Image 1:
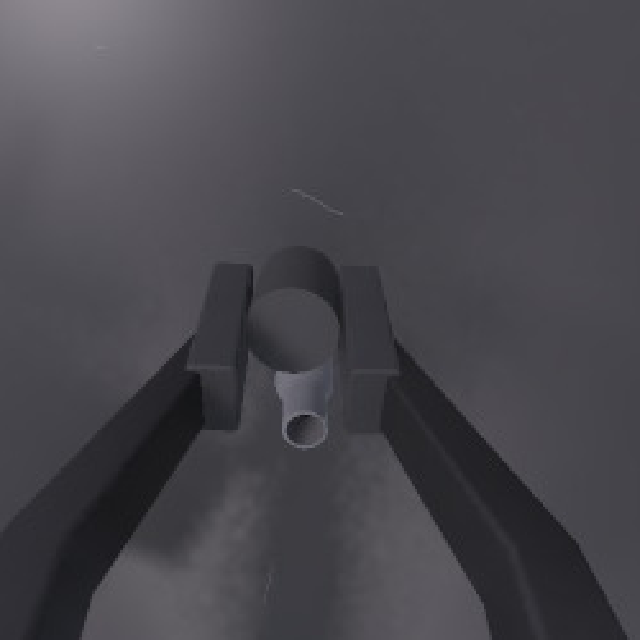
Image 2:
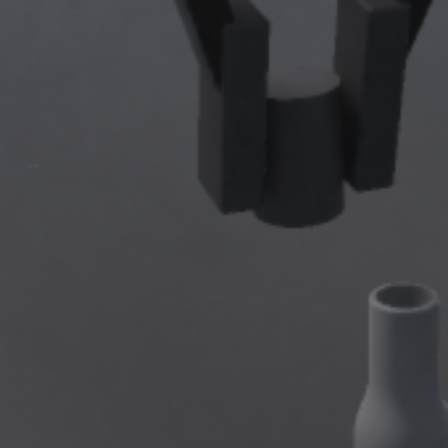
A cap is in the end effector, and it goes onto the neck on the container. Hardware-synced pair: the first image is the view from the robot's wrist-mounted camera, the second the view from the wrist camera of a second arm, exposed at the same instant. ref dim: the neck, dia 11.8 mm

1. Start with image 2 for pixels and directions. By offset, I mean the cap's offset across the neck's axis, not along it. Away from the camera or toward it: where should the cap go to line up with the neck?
Toward it

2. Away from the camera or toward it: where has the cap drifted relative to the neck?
Away from it

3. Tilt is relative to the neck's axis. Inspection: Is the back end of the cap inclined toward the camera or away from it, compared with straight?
The back end is inclined 3° toward the camera.

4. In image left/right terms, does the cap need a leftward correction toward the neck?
No

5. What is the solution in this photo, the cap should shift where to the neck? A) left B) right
B

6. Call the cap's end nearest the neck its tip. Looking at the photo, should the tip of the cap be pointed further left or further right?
It should be pointed further left.

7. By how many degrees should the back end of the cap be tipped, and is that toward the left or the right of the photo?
2°, toward the right.

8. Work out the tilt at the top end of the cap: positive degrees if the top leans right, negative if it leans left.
-2°
